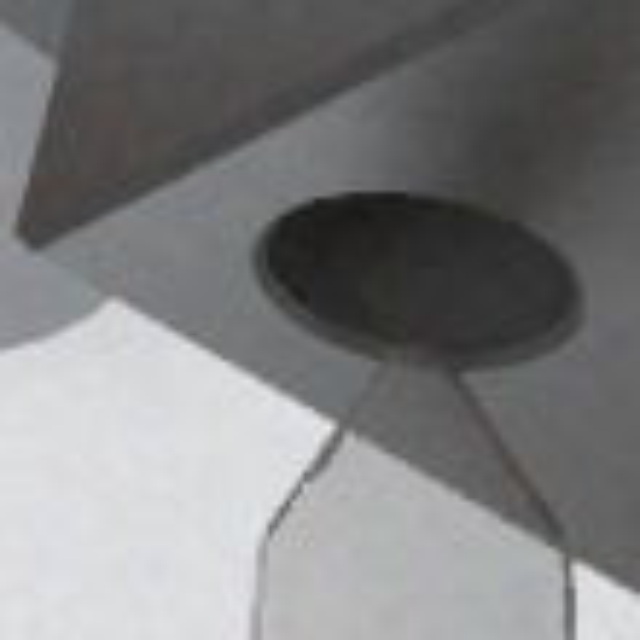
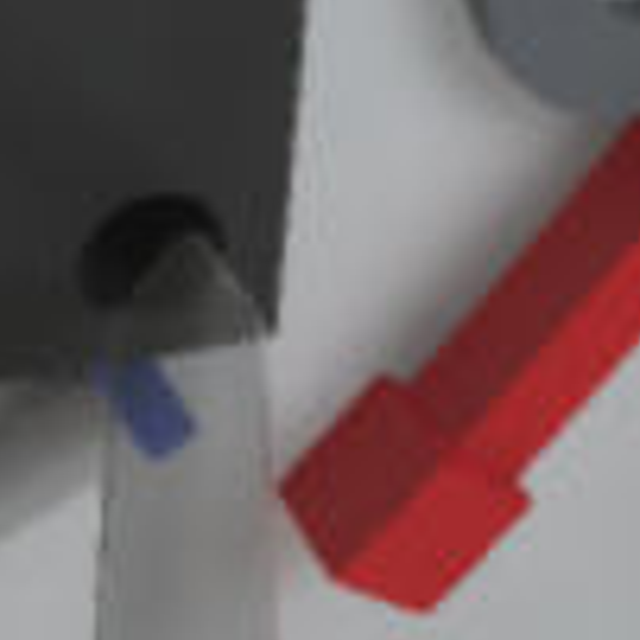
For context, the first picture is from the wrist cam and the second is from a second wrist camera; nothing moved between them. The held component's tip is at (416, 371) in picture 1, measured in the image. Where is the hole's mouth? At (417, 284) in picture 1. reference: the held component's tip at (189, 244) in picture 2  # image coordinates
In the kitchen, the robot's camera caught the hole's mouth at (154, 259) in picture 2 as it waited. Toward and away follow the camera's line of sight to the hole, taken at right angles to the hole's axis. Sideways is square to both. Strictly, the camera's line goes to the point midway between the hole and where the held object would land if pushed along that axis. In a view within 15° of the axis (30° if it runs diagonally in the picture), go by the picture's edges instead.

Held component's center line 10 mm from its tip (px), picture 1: (414, 533)
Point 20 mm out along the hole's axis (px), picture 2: (227, 382)
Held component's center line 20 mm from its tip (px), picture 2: (188, 395)
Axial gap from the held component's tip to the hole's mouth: 2 mm
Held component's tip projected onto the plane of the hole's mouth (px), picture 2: (181, 231)
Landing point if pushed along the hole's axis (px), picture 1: (423, 327)
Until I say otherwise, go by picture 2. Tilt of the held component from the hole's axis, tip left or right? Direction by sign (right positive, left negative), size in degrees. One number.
21
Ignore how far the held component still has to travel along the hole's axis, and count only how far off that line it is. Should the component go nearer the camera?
No
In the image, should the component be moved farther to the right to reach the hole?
No
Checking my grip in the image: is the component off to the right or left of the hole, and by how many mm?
Right, 4 mm
